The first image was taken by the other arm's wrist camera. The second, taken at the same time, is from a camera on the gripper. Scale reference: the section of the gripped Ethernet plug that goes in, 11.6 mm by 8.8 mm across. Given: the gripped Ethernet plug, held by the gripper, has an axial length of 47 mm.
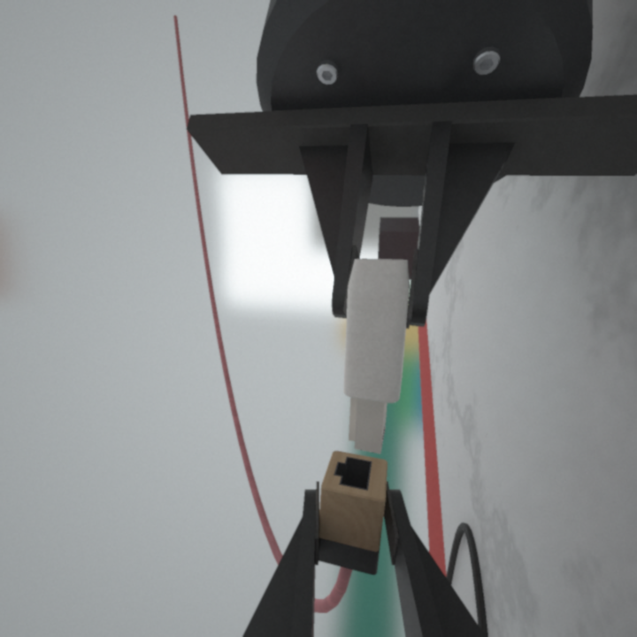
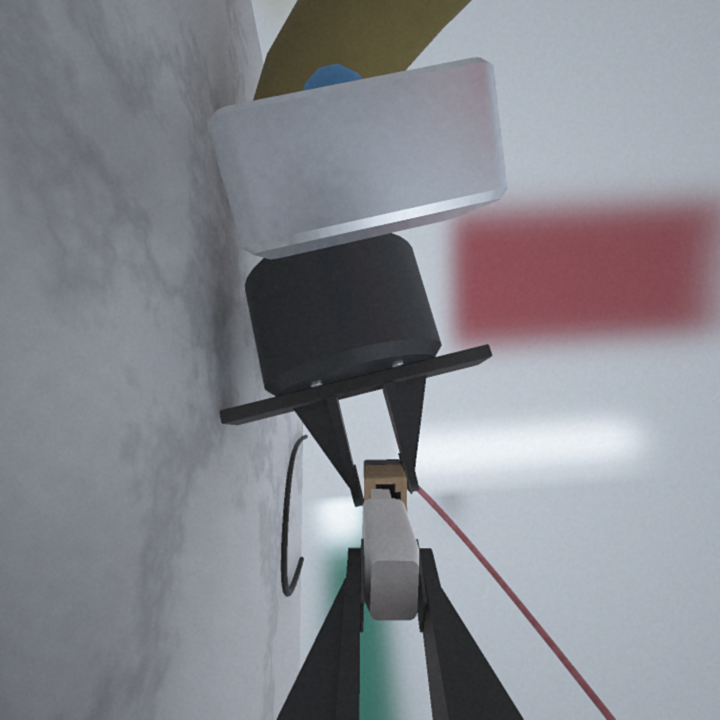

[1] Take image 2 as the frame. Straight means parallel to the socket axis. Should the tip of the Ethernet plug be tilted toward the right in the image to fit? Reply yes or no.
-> yes

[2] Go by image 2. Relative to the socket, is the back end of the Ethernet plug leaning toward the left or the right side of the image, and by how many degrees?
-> Toward the right side, 1.5 degrees

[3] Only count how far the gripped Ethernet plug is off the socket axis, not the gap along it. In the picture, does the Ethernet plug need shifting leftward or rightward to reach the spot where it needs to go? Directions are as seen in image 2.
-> It needs shifting rightward.

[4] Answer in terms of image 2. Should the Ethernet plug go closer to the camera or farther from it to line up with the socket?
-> Farther

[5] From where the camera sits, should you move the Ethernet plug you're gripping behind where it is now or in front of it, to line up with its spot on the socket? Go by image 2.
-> Behind

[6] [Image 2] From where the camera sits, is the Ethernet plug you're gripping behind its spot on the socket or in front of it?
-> In front
